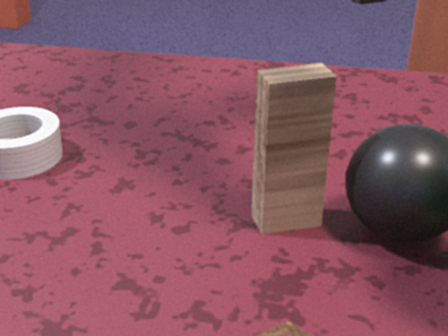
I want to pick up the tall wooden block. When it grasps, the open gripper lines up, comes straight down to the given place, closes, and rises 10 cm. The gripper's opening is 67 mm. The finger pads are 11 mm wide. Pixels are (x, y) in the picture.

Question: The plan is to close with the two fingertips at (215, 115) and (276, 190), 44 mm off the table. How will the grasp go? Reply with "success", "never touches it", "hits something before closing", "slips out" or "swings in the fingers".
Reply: never touches it
